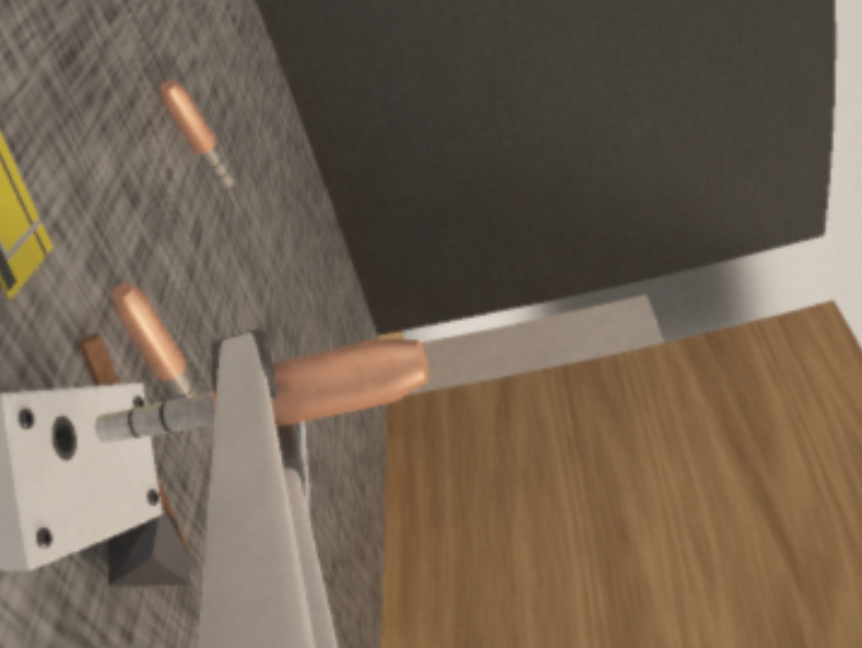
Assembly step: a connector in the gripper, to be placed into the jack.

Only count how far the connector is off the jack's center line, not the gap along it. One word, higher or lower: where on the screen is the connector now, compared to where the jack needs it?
higher
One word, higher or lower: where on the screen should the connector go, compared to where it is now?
lower
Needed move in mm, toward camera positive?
3.9 mm
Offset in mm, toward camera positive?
-3.9 mm
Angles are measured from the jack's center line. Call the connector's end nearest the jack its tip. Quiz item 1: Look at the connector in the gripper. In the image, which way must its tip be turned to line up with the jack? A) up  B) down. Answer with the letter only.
A
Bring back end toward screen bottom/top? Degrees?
Toward screen bottom, 3°
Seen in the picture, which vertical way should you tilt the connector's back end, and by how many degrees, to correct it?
Down, 3°
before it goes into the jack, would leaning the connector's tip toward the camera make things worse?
no
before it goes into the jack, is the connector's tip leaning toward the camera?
no
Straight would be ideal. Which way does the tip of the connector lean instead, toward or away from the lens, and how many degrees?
Away from the lens, 2°
